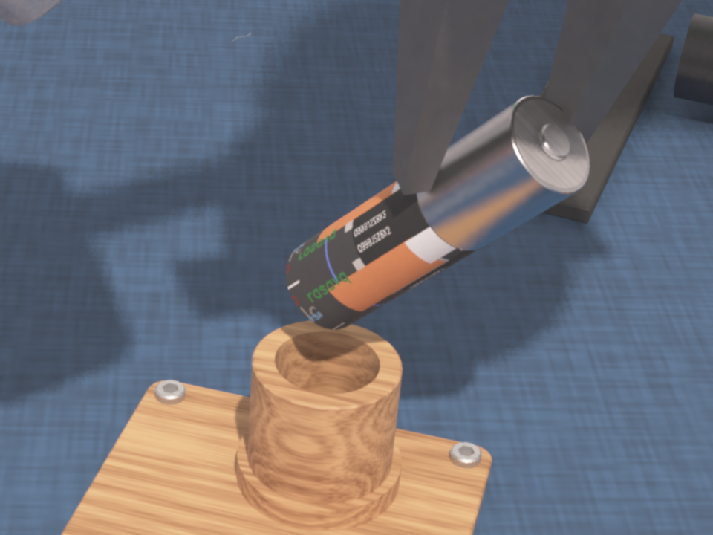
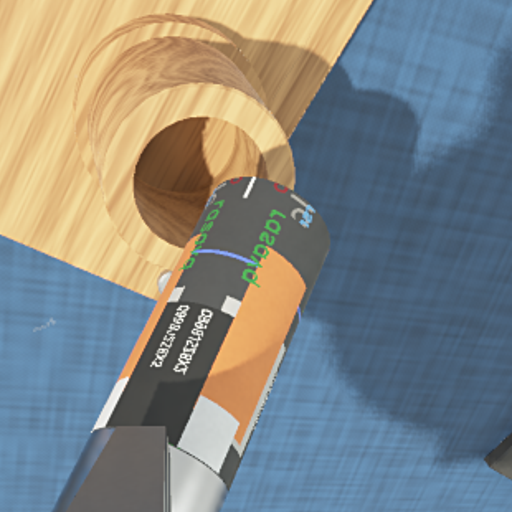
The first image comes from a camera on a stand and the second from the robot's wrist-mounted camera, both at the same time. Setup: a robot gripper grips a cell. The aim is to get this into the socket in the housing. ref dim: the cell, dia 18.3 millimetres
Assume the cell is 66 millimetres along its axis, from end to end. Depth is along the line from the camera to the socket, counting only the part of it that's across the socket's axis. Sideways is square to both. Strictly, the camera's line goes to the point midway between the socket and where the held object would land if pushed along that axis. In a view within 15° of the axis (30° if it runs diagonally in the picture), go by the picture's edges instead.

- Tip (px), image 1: (323, 286)
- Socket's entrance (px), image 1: (327, 361)
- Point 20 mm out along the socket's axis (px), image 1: (334, 276)
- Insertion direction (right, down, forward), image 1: [-0.08, 0.84, 0.54]
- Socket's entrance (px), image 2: (202, 187)
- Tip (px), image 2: (270, 224)
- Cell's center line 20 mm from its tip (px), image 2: (219, 336)
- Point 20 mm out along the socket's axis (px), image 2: (230, 248)
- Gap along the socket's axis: 12.8 mm
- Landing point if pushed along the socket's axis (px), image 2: (249, 187)
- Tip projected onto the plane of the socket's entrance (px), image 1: (318, 340)

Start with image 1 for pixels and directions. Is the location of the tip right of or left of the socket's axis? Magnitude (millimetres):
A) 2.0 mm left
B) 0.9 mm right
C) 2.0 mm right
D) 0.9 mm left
A

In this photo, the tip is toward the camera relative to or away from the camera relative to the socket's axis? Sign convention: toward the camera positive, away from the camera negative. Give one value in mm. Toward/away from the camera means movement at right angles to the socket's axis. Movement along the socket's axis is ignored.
-7.1

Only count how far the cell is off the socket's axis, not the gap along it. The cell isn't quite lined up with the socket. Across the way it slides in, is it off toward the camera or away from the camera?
away

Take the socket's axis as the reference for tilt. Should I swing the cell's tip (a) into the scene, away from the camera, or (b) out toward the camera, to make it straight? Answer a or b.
b

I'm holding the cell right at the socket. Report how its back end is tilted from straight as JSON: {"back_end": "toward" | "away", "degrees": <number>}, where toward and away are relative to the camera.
{"back_end": "toward", "degrees": 27}

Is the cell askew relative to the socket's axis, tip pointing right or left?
Left

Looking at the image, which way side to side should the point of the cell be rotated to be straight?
Right

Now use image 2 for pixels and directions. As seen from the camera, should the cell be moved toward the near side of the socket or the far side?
near

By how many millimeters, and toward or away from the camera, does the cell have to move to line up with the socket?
3.7 mm toward the camera.

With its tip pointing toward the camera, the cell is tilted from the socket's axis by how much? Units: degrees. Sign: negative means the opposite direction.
10

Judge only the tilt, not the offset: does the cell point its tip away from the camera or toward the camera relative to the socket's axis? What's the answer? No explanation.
Toward

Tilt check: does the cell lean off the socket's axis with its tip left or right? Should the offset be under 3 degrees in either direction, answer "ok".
Right

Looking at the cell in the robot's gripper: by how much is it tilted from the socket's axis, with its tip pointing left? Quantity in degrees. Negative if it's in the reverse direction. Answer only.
-41
